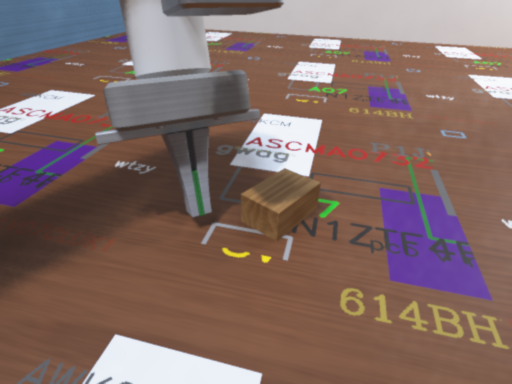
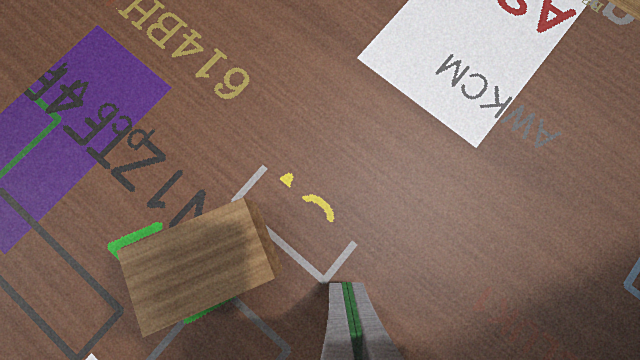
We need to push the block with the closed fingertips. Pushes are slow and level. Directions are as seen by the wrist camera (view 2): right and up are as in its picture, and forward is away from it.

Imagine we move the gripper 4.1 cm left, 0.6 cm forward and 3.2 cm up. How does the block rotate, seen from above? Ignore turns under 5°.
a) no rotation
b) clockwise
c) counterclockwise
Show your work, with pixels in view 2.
The push goes from (346, 300) to (245, 216).
In view 2, it goes mostly left.
The center of mass is at (207, 260).
The push's line passes above the center of mass.
Pushing left, above the center of mass, turns it counterclockwise.
Answer: c
